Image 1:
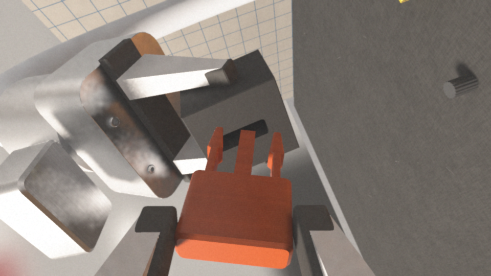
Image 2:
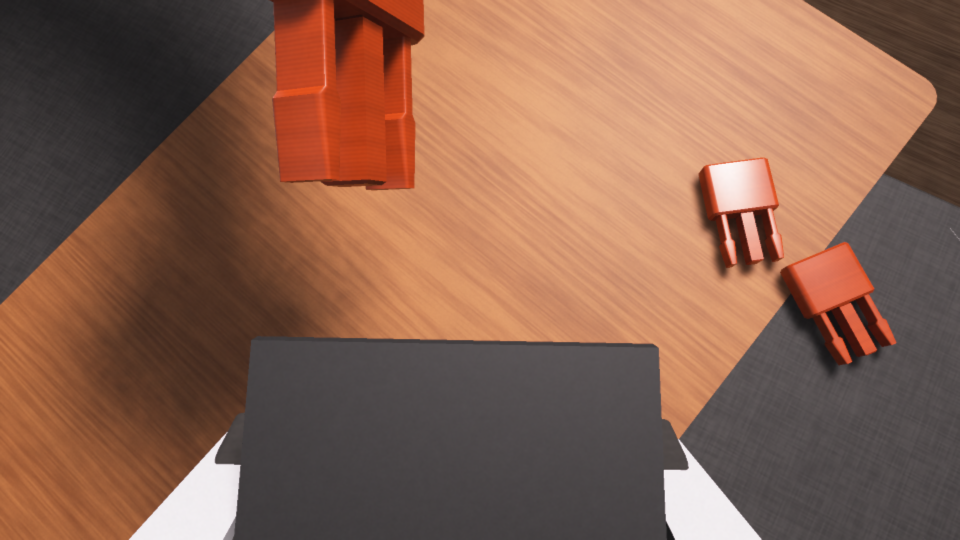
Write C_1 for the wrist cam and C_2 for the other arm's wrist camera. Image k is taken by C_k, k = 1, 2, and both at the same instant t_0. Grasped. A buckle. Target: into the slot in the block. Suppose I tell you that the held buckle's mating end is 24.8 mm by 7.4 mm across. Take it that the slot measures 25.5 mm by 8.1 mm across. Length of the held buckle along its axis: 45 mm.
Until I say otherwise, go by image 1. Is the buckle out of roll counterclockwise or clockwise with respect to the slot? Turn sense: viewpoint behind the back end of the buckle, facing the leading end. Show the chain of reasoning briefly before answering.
Across its leading end, its midline runs from [216, 135] to [279, 141]
Matched to the slot, that would run from [218, 145] to [278, 130]
So it's rolled about 24° clockwise
=> clockwise
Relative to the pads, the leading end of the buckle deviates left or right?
right
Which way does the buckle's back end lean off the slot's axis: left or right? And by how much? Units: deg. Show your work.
Leading end at [247, 138]
30 mm back along its center line: [238, 205]
If it were straight, that would be at [267, 200]
The difference has a component of 29.1 px left
At about 3.62 px/mm, that's 29.1 / 3.62 = 8.0 mm
Its back end leans asin(8.0 / 30) = 15° that way, so its leading end points right
=> left, 15°
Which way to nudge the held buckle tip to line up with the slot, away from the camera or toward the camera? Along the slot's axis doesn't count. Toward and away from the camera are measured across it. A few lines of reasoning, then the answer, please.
Image 1: leading end at [247, 138], slot at [239, 136]
Image 2: leading end at [354, 185], slot at [459, 353]
Let g be the gap along the axis, d the offset away from image 1's camera, and s the offset to the right in image 1
s ≈ 2.9 mm
In image 1 it looks 1.2 mm out along the axis: 0.59 g + 0.81 d - 0.01 s = 1.2
In image 2 it looks 22.6 mm out along the axis: 1.0 g + 0.01 d - 0.07 s = 22.6
Solving: g = 23.0 mm, d = -15.2 mm
=> away
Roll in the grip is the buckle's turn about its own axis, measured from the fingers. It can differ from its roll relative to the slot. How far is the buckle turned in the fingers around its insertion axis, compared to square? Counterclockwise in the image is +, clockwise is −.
-2°
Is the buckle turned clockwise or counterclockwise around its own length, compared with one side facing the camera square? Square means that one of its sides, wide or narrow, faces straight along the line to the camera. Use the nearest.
counterclockwise
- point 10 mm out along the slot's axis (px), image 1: [243, 150]
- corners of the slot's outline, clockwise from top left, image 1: [208, 141], [263, 118], [269, 132], [216, 154]
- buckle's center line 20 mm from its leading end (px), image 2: [349, 36]
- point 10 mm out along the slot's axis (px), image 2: [461, 274]
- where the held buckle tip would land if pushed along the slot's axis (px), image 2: [344, 354]
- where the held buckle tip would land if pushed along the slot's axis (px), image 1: [237, 105]
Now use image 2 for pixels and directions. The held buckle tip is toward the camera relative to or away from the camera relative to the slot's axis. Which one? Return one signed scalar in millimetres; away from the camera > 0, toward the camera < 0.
6.2
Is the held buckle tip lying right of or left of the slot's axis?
left
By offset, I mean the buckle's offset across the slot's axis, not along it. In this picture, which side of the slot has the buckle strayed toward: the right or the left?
It has strayed toward the left.
